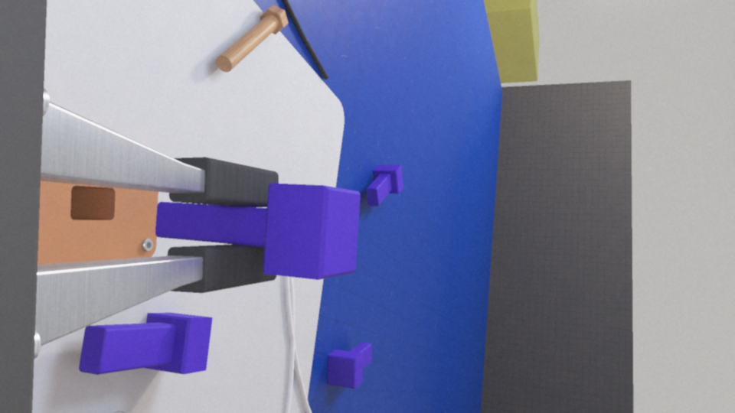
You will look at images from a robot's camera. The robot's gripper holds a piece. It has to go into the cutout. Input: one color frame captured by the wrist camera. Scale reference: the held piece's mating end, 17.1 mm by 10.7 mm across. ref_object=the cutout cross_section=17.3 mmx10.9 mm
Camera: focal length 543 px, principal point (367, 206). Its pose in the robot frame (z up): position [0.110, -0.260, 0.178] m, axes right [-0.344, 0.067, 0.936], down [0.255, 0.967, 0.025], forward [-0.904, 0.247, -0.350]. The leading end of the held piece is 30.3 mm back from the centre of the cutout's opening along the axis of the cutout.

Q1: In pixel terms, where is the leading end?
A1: (174, 219)
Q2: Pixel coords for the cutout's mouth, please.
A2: (93, 203)
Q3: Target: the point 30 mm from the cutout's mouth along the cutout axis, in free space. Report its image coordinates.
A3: (168, 205)
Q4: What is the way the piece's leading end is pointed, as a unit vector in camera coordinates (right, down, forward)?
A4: [-0.93, -0.05, 0.35]
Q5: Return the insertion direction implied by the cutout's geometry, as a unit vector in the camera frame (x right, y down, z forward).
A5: [-0.94, -0.02, 0.35]
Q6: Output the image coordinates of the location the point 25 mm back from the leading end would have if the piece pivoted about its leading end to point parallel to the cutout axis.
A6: (244, 222)
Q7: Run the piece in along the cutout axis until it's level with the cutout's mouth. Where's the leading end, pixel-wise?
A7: (100, 216)
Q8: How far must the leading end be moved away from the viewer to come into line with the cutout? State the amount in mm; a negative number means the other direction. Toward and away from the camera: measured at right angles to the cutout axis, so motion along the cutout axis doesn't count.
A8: -2.7
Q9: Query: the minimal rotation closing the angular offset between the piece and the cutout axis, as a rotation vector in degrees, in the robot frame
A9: [2, -1, 0]
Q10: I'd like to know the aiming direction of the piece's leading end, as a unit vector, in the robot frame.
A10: [-0.01, -0.03, -1.00]
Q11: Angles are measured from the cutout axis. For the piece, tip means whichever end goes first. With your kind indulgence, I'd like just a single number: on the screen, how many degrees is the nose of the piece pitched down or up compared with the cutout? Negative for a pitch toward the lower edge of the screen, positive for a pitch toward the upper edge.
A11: +2°
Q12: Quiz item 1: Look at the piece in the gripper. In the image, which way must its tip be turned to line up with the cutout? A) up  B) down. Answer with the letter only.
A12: B
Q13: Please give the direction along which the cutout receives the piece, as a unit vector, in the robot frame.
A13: [0.00, 0.00, -1.00]
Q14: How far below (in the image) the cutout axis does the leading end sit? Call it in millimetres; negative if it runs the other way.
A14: +4.3
